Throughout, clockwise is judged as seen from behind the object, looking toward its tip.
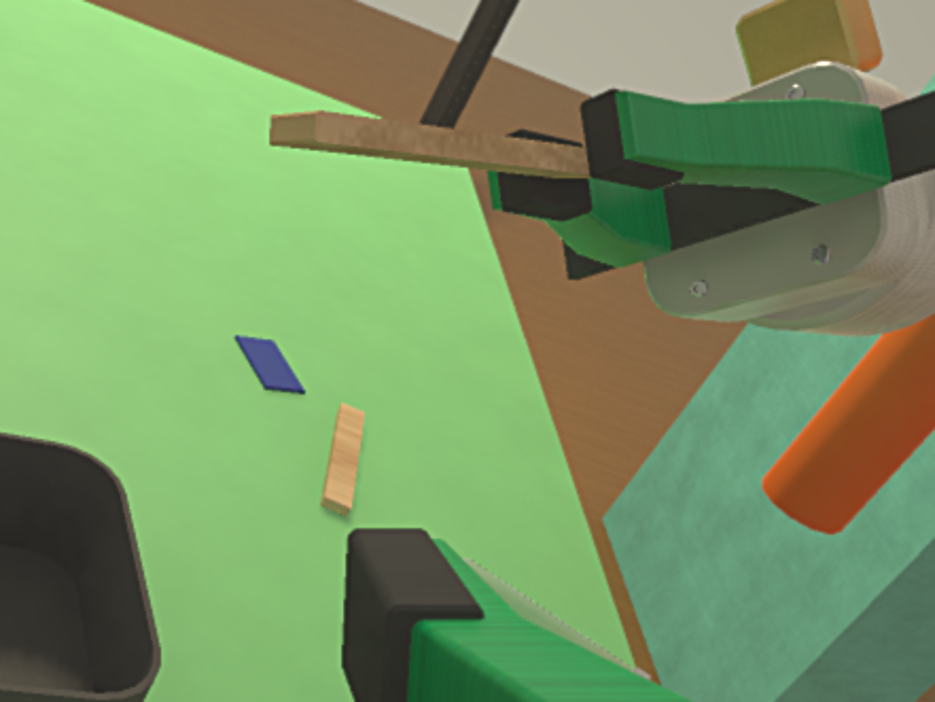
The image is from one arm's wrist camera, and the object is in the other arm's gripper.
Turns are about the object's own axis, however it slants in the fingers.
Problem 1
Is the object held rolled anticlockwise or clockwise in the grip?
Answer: anticlockwise

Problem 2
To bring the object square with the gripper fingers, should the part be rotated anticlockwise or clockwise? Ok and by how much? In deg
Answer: 18° clockwise
